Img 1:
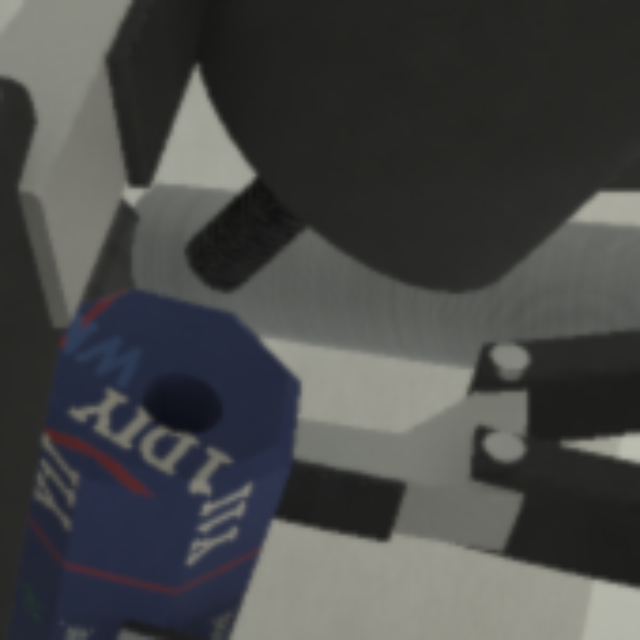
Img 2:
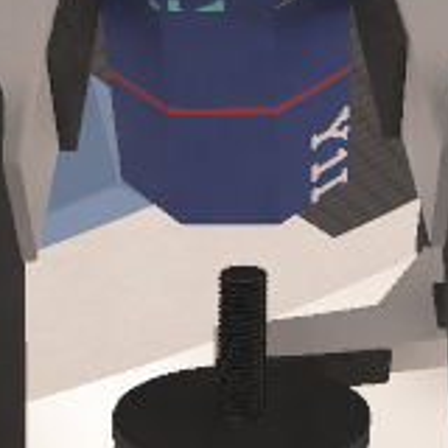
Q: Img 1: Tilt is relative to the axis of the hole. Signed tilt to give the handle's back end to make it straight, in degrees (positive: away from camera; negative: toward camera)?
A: -2°

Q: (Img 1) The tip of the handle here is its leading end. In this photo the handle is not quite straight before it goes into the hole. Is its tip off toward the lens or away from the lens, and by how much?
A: Toward the lens, 2°

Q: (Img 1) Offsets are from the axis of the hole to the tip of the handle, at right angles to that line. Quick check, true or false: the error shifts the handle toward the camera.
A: False

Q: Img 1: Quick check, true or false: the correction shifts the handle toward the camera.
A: True

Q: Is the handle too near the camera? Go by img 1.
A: No

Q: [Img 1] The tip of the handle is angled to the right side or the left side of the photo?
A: It is angled to the left side.
